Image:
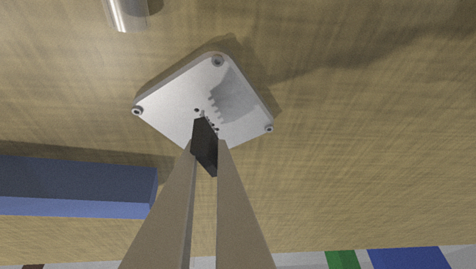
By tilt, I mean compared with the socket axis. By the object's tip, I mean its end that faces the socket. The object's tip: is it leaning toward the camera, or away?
toward

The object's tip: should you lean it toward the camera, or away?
away

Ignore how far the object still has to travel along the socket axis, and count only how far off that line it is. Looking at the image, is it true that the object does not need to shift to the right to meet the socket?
Yes

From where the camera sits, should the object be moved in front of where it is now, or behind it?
behind

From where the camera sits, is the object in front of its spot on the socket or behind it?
in front

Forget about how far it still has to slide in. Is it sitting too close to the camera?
Yes

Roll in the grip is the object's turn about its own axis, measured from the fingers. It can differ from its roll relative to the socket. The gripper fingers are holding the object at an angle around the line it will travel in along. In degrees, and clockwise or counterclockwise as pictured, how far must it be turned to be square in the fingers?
23 degrees, clockwise

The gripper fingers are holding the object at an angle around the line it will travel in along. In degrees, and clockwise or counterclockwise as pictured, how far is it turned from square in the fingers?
23 degrees, counterclockwise

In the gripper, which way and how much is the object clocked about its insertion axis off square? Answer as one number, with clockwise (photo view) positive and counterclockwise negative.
-23°

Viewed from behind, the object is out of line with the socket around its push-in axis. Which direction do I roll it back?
Counterclockwise
